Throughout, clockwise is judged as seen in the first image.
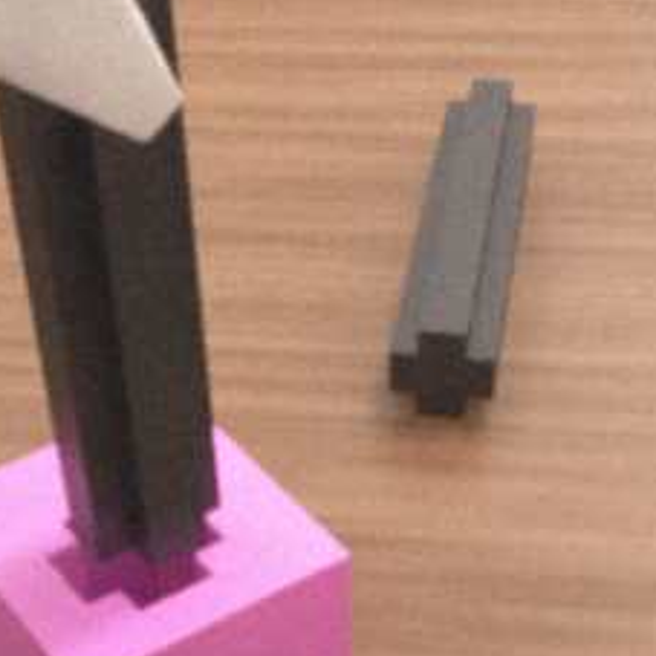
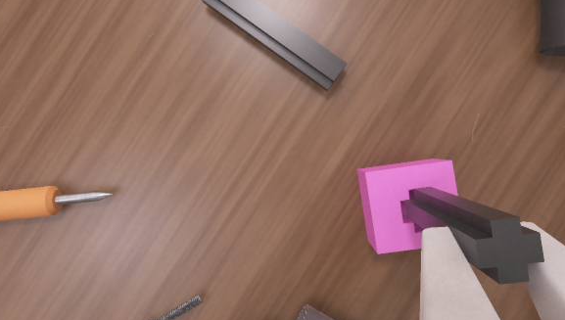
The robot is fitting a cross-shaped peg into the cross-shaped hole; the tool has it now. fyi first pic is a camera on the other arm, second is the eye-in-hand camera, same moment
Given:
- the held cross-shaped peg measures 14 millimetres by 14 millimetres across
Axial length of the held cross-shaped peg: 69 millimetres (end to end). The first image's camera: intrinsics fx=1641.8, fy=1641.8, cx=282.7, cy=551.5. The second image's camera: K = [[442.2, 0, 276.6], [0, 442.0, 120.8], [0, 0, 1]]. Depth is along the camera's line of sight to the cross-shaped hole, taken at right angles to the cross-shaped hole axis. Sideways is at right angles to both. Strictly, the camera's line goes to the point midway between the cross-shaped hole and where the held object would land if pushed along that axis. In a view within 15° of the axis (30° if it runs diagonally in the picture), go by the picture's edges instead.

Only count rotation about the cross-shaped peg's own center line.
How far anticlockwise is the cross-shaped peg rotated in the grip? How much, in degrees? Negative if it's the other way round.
3

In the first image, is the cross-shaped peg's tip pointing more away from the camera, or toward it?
away
